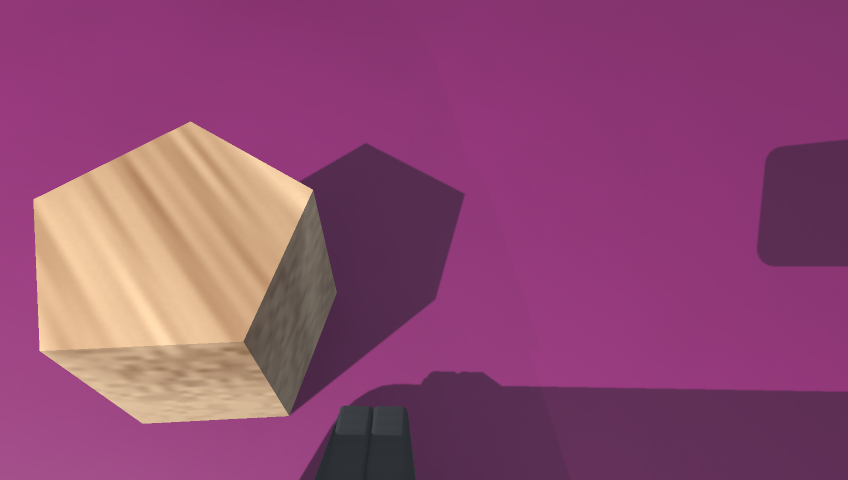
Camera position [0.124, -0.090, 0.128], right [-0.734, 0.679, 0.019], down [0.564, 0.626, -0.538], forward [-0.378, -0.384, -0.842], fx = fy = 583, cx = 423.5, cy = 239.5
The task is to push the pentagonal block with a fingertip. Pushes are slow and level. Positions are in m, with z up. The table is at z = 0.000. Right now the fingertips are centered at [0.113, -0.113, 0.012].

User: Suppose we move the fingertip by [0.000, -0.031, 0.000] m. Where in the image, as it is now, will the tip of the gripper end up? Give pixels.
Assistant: [276, 347]

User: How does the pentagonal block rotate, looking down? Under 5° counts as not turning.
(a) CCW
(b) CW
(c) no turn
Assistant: c
